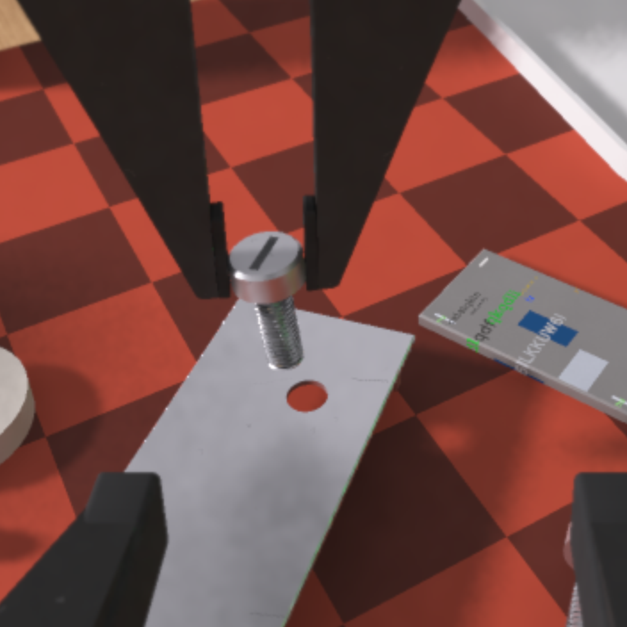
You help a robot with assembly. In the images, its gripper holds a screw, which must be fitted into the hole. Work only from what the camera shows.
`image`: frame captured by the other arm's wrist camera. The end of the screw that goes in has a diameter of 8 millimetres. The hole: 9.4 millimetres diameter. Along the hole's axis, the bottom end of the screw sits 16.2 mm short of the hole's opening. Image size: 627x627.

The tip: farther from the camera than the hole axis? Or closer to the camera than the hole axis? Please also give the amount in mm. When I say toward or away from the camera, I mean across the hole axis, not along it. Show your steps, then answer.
Tip at [285, 358], hole at [307, 395]
Gap along the axis ≈ 16.2 mm
Pushed straight in, it lands at [291, 410]
Its miss has a component of 12.4 px closer to the camera
Scale that way ≈ 3.42 px/mm
Offset = 12.4 / 3.42 = 3.6 mm
So: 3.6 mm closer
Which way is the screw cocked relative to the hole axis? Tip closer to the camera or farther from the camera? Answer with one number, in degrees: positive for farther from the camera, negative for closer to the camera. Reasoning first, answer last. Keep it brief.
Tip at [285, 358]
20 mm back along its center line: [271, 287]
If it were straight, that would be at [277, 288]
The difference has a component of 2.1 px farther from the camera
At about 3.32 px/mm, that's 2.1 / 3.32 = 0.6 mm
Its back end leans asin(0.6 / 20) = 2° that way, so its tip points closer to the camera
So: -2
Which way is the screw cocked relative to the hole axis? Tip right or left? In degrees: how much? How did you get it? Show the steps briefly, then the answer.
Tip at [285, 358]
20 mm back along its center line: [271, 287]
If it were straight, that would be at [277, 288]
The difference has a component of 6.5 px left
At about 4.99 px/mm, that's 6.5 / 4.99 = 1.3 mm
Its back end leans asin(1.3 / 20) = 4° that way, so its tip points right
So: 4° right
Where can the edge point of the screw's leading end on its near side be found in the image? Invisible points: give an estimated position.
[287, 371]
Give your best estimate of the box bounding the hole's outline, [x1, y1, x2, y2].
[286, 380, 328, 412]
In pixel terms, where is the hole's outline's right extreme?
[328, 392]
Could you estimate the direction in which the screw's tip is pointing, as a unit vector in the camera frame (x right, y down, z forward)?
[0.08, 0.84, 0.54]
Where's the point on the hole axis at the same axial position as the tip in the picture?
[301, 343]
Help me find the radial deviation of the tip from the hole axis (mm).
5.2
